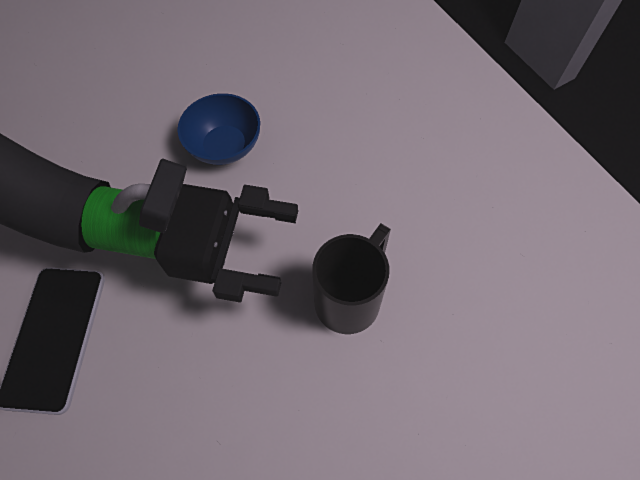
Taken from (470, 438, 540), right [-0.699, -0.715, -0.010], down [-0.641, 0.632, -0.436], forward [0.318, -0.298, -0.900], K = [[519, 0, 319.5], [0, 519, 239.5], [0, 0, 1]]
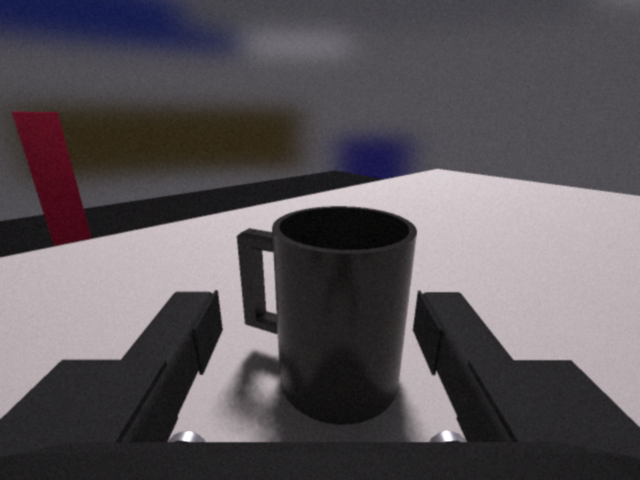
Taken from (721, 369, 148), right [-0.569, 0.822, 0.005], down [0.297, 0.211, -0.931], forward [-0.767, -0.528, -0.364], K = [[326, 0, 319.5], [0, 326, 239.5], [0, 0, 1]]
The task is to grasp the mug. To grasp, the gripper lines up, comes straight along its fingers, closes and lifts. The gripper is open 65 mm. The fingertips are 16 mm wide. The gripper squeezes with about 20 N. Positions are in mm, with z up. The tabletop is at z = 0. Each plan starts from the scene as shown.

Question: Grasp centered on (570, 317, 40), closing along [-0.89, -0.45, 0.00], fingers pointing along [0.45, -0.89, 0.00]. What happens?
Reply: It slips out as the fingers close.

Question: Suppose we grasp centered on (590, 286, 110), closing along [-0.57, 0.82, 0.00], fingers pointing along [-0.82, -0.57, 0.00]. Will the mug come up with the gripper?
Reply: No
